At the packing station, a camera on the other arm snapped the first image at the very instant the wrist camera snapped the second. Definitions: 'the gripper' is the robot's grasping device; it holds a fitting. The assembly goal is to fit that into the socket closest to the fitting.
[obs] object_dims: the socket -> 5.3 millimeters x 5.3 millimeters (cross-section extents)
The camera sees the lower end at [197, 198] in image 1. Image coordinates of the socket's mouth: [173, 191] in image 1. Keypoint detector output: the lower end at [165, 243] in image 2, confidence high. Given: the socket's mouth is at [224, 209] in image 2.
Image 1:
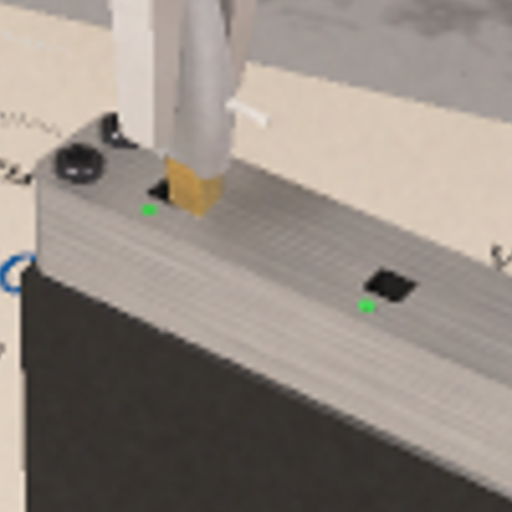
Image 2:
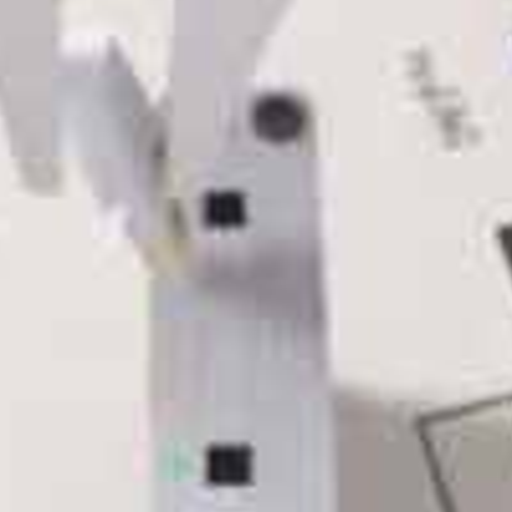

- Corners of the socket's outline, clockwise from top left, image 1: [144, 193], [168, 175], [201, 189], [178, 208]
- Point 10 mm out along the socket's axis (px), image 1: [175, 126]
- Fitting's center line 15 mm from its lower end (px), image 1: [186, 108]
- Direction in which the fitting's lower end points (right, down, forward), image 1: [0.03, 0.59, 0.81]
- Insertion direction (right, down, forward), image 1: [-0.08, 0.72, 0.69]
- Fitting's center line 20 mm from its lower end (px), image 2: [122, 151]
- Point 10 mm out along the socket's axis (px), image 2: [225, 164]
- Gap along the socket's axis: 6.2 mm
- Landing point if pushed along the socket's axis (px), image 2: [166, 270]
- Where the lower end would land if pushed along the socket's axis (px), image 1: [195, 239]
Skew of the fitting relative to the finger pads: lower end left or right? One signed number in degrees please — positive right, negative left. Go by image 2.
14.9
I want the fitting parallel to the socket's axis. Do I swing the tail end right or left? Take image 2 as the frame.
Right
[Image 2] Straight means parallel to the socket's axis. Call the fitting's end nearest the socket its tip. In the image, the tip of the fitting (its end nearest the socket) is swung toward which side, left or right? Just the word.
right
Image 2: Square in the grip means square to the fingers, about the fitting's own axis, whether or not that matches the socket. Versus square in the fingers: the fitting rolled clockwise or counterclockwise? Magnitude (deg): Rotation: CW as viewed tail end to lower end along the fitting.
Can't tell exactly from this view: probably between 30.0° clockwise and 3.0° counterclockwise. I'd look again from closer, or from another side.
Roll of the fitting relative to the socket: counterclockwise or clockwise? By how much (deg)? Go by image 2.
Hard to tell from this view: somewhere between 28.0° clockwise and 6.0° counterclockwise. I'd look again from closer, or from another side.
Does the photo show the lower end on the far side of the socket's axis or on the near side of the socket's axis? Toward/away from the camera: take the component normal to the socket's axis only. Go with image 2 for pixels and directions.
Near side
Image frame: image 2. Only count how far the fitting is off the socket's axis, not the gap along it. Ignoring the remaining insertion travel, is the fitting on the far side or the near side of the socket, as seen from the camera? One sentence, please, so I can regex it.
It is on the near side.
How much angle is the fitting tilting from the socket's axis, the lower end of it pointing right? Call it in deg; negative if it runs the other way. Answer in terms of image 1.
6.7
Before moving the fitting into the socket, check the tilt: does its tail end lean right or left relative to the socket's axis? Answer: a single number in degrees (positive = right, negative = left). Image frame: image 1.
-6.7
